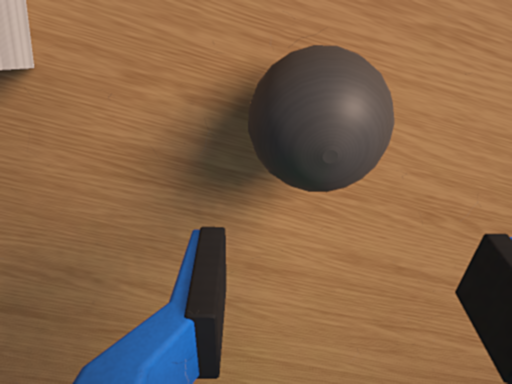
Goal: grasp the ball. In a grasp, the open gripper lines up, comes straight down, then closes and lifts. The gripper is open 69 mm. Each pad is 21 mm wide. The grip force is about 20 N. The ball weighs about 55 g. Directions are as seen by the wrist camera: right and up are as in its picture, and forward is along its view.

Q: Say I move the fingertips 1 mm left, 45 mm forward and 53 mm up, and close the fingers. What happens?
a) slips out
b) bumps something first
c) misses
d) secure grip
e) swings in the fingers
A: d

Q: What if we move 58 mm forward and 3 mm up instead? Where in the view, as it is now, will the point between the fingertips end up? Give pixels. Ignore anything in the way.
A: (314, 229)

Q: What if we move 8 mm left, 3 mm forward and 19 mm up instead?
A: (319, 195)
